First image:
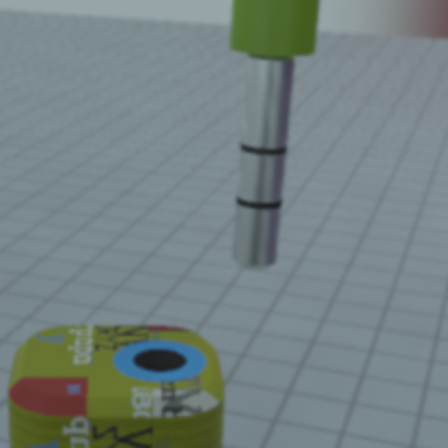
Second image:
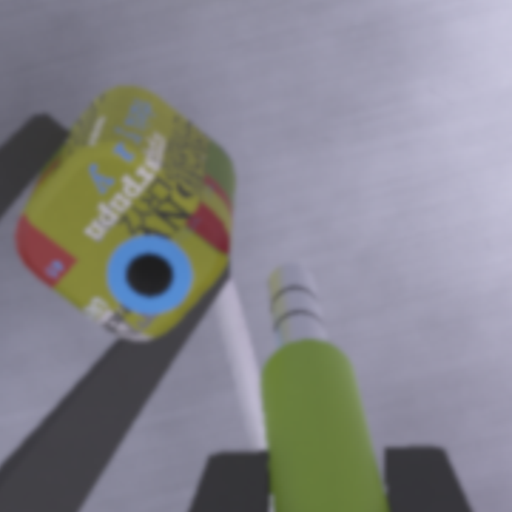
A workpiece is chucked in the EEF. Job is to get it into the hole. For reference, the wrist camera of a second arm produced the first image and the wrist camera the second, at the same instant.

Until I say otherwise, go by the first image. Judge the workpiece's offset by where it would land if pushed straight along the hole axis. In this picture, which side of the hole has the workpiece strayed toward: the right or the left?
It has strayed toward the right.
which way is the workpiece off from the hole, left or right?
right
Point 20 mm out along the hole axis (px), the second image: (136, 336)
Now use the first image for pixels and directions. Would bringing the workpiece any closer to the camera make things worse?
No
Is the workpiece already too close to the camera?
No
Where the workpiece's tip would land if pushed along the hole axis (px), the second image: (289, 260)
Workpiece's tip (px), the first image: (253, 265)
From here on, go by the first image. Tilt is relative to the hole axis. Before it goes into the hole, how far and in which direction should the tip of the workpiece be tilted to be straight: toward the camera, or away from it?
3° away from the camera
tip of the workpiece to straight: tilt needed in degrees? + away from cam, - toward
+3°
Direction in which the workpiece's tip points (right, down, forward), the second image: [-0.07, -0.28, 0.96]
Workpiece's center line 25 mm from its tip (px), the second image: (304, 363)
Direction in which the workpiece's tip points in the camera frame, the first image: [-0.04, 0.95, 0.30]
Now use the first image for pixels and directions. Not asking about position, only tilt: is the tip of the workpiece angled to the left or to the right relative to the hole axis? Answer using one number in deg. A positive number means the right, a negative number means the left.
-2
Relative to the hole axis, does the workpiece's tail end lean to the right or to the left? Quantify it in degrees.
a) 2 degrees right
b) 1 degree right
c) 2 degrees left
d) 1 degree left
a
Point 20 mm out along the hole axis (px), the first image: (161, 214)
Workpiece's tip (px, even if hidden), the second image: (290, 281)
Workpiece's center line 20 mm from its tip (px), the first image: (265, 124)
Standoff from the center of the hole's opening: 7.6 mm
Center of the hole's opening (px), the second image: (149, 275)
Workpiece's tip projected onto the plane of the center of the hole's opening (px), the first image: (251, 315)
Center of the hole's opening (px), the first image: (159, 360)
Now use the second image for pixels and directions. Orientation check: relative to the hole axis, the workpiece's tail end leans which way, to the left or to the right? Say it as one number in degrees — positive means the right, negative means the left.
+3
